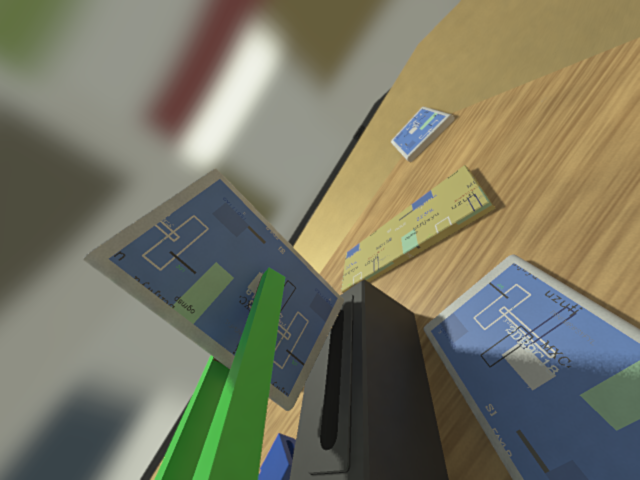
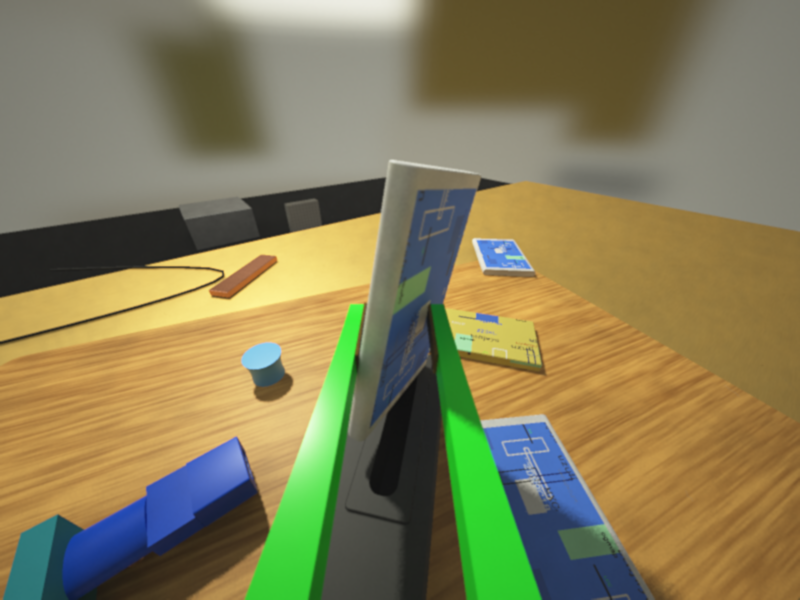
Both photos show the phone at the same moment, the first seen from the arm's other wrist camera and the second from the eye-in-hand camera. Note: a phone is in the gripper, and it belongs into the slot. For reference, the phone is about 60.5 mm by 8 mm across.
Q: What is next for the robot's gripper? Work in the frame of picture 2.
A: Tilt the phone's rear end 11 deg to the left and 6 deg nearer to the camera, pivoting on its leading end. Twist it 19 deg anticlockwise, as seen from its rear end. Shift the phone 2 mm to the right and 8 mm nearer to the camera. Then guide it straight in.

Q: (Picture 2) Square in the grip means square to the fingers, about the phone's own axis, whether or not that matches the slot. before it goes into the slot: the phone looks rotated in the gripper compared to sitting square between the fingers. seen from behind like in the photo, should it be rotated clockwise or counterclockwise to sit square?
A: counterclockwise

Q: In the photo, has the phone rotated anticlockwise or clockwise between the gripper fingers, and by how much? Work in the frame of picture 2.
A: It has rotated 30° clockwise between the fingers.
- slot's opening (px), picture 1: [333, 365]
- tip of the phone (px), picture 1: [317, 346]
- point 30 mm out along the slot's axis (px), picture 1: [282, 340]
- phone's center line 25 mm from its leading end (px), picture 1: [284, 316]
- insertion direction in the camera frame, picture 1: [0.78, 0.54, 0.30]
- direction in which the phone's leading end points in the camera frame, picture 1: [0.65, 0.71, 0.28]
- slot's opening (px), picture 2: [397, 418]
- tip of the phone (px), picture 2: [393, 391]
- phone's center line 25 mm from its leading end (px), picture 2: [403, 349]
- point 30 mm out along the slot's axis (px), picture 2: [397, 373]
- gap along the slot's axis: 8 mm
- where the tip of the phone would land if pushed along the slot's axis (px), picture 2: [393, 402]
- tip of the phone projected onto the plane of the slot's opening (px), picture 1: [330, 353]

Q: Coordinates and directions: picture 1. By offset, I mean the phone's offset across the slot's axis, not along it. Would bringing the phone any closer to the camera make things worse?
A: No

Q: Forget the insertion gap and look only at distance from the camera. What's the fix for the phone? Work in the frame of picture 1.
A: Move it toward the camera.

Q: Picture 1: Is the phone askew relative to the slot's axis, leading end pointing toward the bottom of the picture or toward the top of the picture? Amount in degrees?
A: 12 deg down
